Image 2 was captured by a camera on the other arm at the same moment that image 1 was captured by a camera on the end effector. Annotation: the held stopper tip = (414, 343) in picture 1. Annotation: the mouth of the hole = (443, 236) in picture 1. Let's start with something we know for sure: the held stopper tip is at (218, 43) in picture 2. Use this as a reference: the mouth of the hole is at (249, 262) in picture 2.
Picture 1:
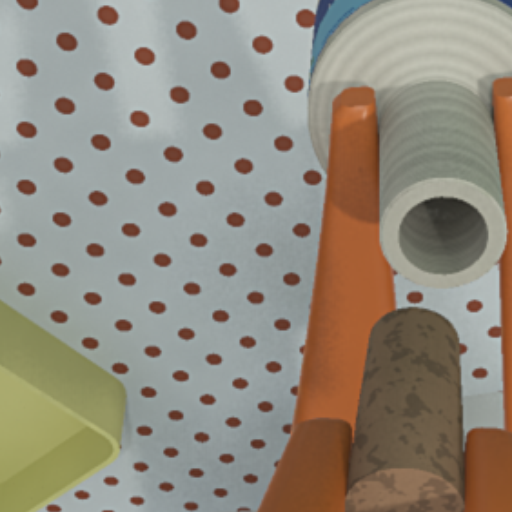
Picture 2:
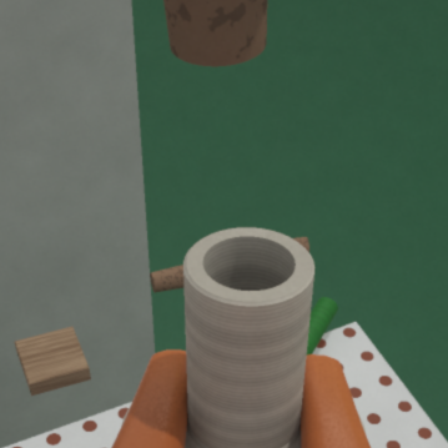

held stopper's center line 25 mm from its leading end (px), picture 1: (405, 499)
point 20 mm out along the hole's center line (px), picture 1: (449, 326)
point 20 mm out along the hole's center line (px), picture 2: (254, 113)
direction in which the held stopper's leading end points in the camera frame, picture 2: [0.02, 0.66, 0.75]
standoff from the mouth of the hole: 26.5 mm
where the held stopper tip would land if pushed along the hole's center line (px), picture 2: (217, 249)
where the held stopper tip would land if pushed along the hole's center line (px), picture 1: (410, 220)

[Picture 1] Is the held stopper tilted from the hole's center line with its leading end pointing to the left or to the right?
right

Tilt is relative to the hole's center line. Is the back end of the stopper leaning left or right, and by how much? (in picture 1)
Left, 3°

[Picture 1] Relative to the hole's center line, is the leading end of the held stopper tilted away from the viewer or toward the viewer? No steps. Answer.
toward

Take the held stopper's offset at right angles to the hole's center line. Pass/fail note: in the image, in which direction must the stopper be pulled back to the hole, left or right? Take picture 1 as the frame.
Right

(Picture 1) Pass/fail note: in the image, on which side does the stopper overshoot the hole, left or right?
Left

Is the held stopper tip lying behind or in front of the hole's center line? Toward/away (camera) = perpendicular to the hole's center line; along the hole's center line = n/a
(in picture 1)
in front

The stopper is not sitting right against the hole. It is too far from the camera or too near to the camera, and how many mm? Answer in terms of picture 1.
Too near to the camera, by 2.5 mm.

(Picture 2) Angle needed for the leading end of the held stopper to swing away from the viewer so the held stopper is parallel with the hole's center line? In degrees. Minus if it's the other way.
-2

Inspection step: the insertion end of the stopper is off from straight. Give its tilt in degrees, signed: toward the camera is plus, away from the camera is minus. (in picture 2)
-2°
